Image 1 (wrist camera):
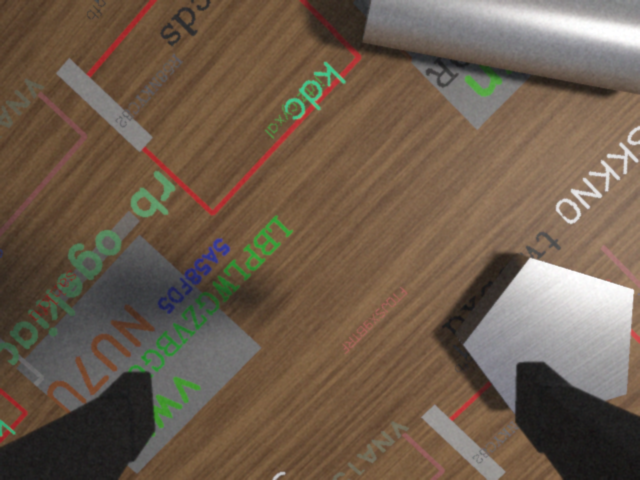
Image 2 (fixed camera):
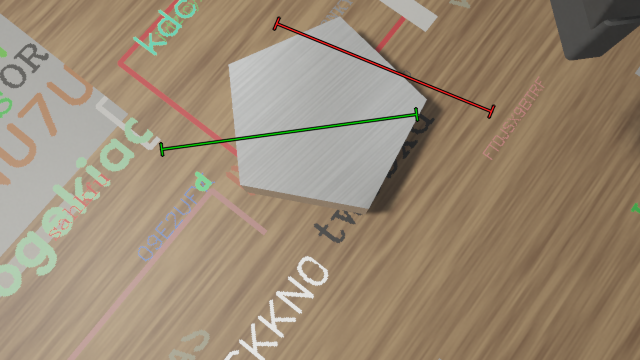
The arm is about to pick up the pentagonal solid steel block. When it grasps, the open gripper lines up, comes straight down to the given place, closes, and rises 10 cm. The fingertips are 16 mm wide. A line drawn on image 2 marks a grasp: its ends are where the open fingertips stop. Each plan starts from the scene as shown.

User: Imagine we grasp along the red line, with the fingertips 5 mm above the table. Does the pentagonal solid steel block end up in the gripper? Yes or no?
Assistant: No

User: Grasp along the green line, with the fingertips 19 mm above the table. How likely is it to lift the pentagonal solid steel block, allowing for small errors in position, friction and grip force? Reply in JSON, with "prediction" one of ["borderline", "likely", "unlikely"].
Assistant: {"prediction": "unlikely"}
